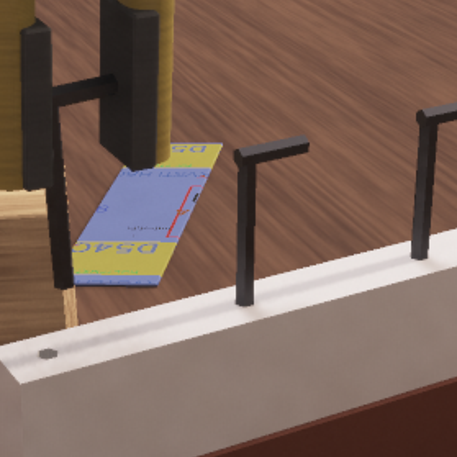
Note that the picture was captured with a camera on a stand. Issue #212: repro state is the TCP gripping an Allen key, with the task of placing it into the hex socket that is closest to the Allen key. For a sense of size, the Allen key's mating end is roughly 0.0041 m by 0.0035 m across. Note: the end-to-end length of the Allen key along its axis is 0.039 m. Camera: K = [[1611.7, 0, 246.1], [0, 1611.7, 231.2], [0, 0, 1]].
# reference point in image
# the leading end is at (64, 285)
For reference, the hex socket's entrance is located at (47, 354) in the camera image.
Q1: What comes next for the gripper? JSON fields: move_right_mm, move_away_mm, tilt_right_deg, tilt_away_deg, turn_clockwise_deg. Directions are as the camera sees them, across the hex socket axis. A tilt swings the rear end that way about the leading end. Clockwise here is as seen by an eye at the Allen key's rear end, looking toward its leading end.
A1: {"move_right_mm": -3.7, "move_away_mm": 1.1, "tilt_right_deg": 3, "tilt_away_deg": -1, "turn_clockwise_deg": 0}
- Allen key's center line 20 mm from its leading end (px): (55, 186)
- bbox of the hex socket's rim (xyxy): [36, 348, 58, 359]
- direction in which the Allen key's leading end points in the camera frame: [0.03, 0.90, 0.43]
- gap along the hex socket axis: 15.0 mm
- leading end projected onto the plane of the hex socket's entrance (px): (67, 356)
